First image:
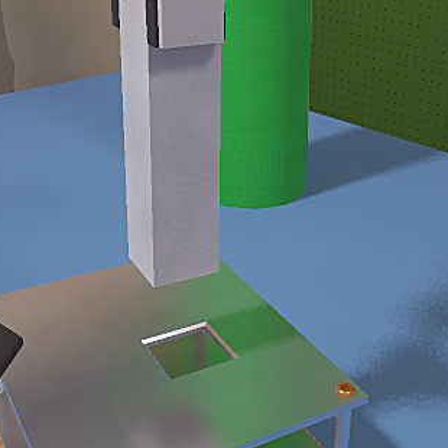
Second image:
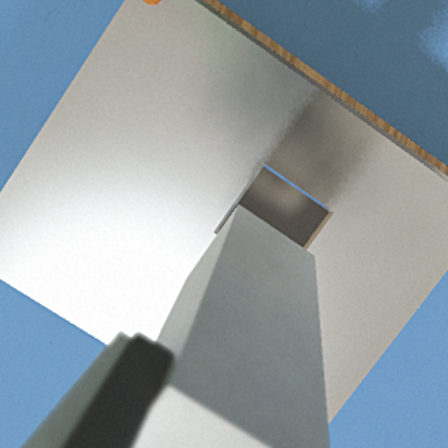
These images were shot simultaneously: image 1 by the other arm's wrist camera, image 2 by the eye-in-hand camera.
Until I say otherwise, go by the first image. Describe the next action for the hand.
Shift the held insert 5 mm right. Then slide it straight in.
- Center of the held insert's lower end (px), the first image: (173, 264)
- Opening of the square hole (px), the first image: (189, 348)
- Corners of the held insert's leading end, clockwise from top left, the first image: (128, 257), (190, 243), (218, 272), (154, 287)
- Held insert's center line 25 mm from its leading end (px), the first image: (172, 197)
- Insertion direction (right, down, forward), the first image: [-0.02, 0.93, 0.37]
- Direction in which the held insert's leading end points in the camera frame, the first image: [-0.04, 0.93, 0.37]
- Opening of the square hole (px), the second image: (273, 222)
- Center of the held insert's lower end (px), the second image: (250, 266)
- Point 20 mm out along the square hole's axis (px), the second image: (269, 241)
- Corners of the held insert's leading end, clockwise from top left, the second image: (238, 204), (314, 255), (262, 326), (185, 277)
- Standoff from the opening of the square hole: 35 mm
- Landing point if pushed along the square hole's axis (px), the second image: (260, 229)
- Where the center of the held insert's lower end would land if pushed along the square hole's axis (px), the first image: (176, 349)
